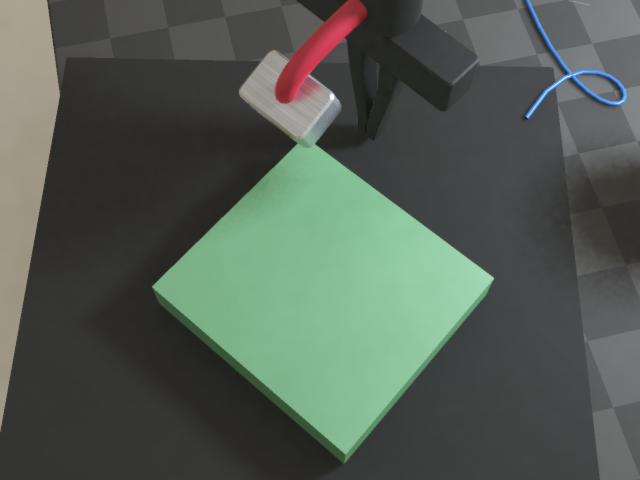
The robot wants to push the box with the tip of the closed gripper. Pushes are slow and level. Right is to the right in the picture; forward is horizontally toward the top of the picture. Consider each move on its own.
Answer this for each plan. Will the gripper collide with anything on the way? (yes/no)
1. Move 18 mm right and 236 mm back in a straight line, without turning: yes
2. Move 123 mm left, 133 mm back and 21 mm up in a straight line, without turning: yes
